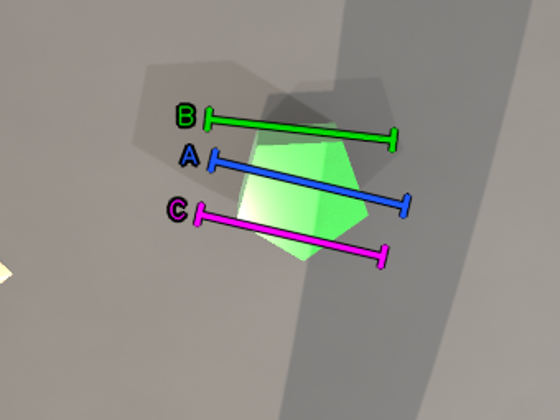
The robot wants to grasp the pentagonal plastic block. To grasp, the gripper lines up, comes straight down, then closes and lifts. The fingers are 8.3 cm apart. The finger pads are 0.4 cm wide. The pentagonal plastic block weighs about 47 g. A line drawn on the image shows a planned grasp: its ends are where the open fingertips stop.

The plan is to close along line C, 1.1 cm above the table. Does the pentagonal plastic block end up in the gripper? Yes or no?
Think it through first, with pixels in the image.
Open fingertips: [199, 214] and [382, 256]
Way in: clear.
The fingers overlap it by 1.7 cm from their tips.
They only catch its edge, so the first finger pushes it aside.
Answer: No
